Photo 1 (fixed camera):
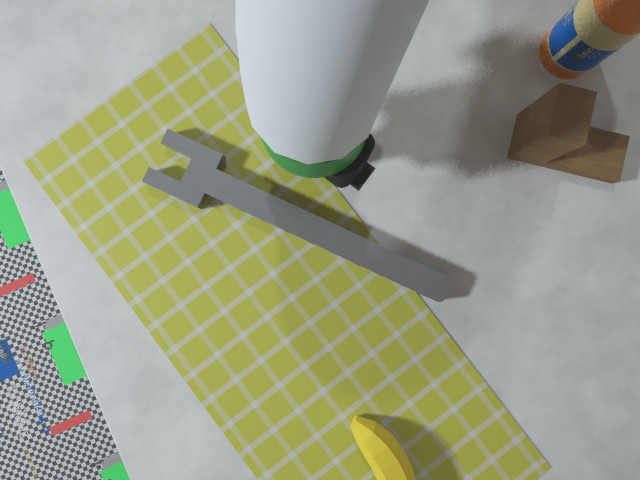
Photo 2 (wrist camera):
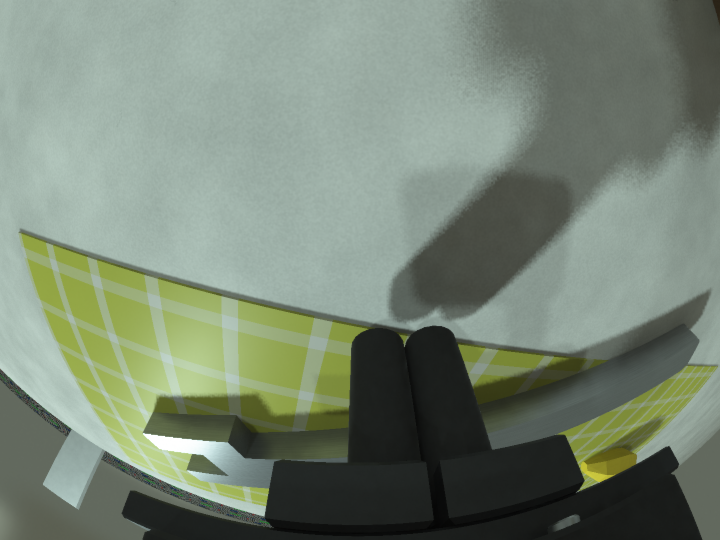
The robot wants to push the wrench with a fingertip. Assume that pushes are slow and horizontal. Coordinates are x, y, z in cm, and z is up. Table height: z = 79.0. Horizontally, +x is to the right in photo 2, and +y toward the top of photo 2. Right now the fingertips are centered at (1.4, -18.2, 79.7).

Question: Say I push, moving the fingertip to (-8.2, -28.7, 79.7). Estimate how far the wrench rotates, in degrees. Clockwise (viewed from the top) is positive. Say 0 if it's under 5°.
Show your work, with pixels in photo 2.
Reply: The push goes from (403, 347) to (211, 467).
In photo 2, it goes mostly left.
The center of mass is at (423, 444).
The push's line passes above the center of mass.
Pushing left, above the center of mass, turns it counterclockwise.
Answer: -19
